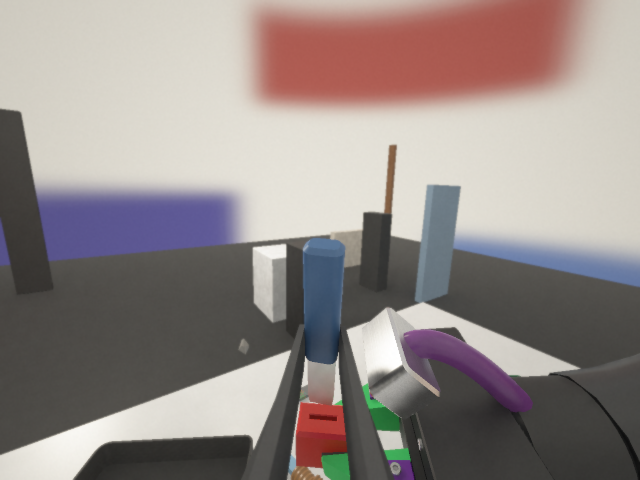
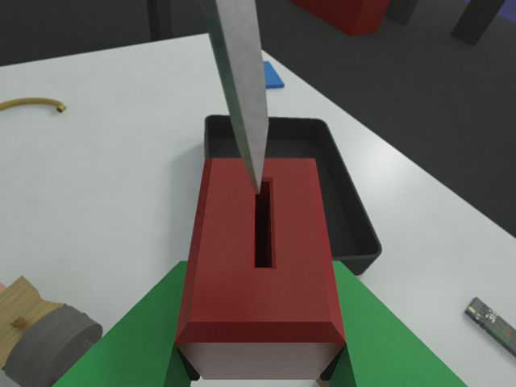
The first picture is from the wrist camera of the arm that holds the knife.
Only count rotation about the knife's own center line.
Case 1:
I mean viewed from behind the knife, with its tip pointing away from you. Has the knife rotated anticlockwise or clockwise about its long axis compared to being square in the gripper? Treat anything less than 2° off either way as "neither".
Clockwise

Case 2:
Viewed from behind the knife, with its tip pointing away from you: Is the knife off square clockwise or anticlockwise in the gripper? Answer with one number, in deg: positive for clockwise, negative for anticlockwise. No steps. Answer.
9

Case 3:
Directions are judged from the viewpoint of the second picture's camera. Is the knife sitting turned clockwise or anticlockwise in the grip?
Clockwise
